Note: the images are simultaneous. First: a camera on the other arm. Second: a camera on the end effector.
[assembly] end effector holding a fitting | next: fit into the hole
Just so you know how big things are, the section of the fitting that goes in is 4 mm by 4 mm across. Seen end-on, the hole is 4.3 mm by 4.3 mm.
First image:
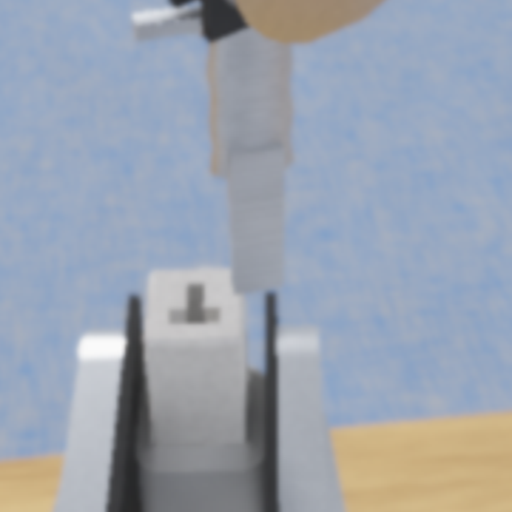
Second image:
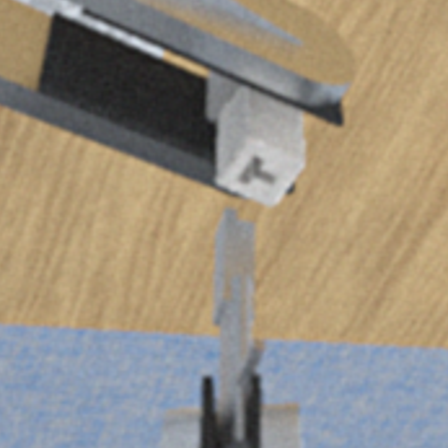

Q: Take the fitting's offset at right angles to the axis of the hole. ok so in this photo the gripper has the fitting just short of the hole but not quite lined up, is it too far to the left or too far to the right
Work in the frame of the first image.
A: too far to the right
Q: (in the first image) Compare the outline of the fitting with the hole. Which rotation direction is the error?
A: Counterclockwise
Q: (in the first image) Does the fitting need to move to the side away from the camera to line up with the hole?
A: Yes
